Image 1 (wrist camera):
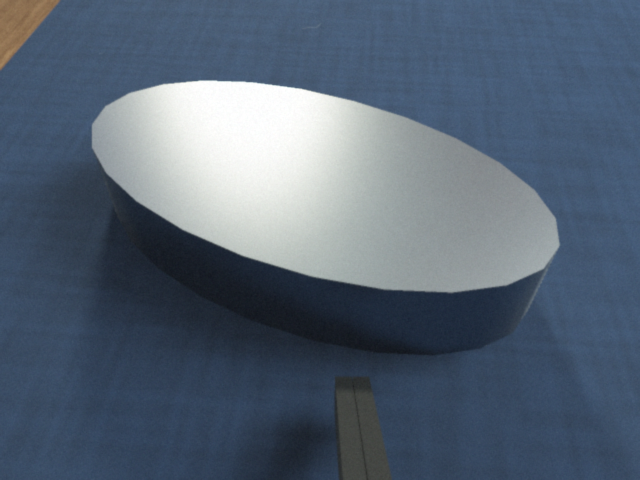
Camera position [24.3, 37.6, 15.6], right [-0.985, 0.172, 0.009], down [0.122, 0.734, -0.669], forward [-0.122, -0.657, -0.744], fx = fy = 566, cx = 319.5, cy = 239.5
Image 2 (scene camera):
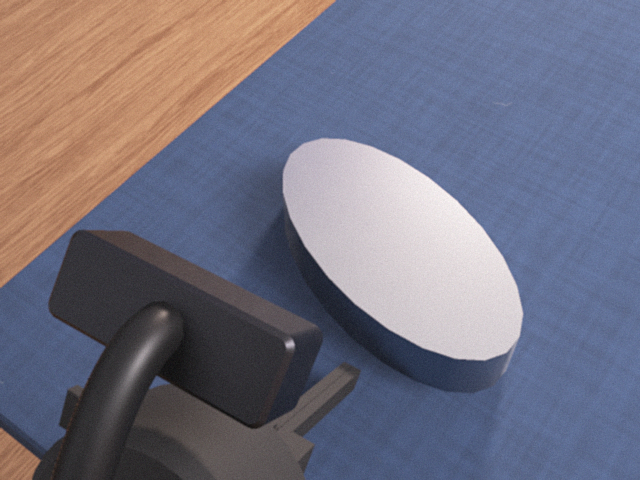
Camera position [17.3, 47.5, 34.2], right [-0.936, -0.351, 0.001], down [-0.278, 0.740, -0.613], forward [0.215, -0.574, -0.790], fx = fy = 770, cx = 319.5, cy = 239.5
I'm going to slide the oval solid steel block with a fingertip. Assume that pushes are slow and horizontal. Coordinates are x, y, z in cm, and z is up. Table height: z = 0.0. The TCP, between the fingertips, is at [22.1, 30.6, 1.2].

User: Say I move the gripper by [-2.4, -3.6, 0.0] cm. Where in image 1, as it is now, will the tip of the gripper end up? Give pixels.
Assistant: [401, 279]

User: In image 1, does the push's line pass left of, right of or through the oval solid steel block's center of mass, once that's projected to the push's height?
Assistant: Right of it

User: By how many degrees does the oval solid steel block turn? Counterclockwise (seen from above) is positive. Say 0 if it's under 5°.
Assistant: 14

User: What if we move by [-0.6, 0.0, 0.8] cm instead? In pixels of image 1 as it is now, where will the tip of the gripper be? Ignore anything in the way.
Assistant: [374, 375]
